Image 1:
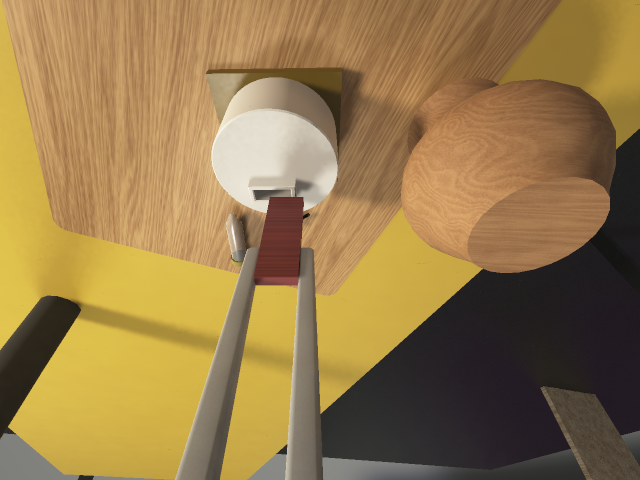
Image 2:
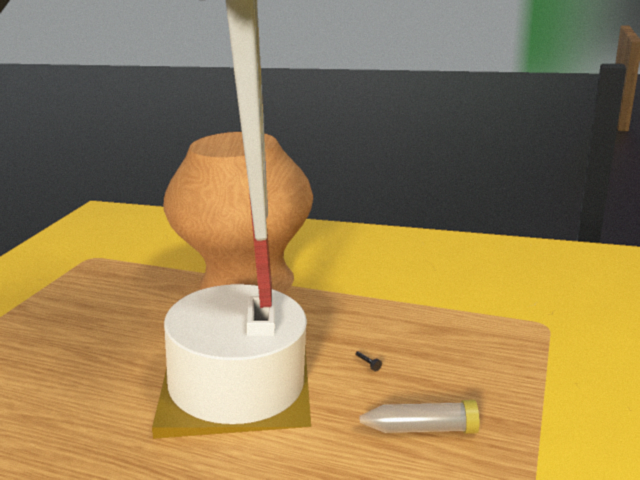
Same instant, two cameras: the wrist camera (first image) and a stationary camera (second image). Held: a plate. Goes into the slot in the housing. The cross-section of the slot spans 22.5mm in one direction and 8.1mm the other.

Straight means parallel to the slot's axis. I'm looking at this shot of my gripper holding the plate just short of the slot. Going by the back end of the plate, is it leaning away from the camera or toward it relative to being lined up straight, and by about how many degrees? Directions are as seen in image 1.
Toward the camera, 5°
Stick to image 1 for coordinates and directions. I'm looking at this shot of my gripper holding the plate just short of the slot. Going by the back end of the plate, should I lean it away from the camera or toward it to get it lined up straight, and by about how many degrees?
Away from the camera, 5°
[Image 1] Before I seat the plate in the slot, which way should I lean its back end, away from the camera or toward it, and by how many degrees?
Away from the camera, by 5 degrees.
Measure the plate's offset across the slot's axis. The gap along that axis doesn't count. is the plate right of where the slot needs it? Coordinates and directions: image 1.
yes
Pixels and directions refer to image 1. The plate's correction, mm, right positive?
-8.9 mm
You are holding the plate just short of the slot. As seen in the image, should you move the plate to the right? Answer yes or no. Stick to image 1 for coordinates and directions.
No
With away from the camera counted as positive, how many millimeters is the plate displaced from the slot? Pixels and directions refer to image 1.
0.8 mm
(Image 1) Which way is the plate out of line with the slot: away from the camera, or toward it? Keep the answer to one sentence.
It is out of line away from the camera.
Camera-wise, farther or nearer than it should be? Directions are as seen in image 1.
Farther
